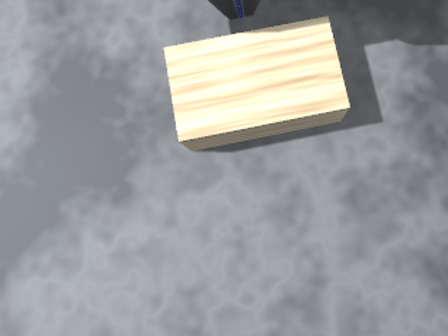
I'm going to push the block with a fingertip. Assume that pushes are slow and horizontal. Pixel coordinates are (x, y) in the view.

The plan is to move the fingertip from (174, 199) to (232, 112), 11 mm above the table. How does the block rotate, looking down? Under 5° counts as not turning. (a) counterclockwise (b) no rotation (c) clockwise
c
